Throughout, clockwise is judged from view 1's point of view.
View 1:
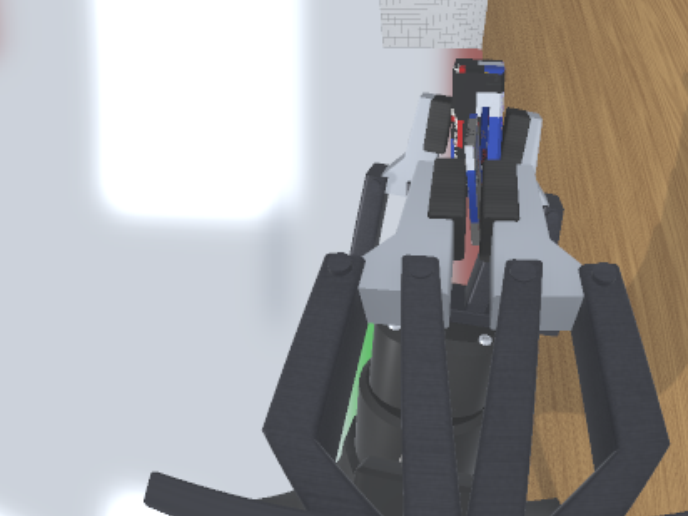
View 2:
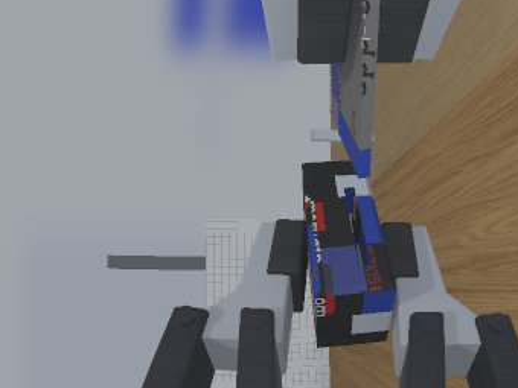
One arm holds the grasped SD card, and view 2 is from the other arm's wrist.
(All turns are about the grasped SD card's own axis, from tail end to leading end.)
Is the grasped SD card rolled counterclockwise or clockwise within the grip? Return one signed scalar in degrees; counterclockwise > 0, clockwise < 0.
6
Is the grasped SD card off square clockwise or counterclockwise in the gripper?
counterclockwise
